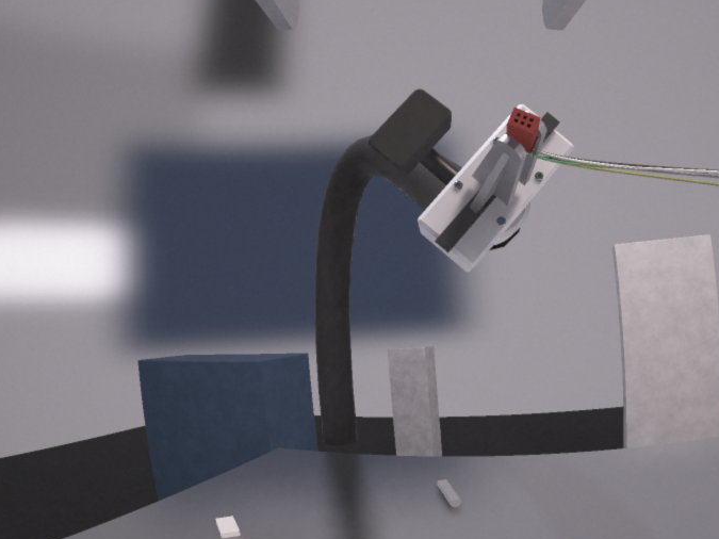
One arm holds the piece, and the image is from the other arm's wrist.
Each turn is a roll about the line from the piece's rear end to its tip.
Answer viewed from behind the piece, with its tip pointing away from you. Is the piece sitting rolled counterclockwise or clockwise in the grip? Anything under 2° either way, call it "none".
clockwise
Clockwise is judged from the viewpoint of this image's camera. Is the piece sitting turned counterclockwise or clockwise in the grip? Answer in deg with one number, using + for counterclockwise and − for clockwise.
15
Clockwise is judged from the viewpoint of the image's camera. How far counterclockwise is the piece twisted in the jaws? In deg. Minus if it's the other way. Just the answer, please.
15
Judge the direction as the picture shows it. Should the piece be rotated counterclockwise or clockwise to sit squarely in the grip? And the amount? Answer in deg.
clockwise, 15°
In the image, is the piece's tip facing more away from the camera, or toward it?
toward
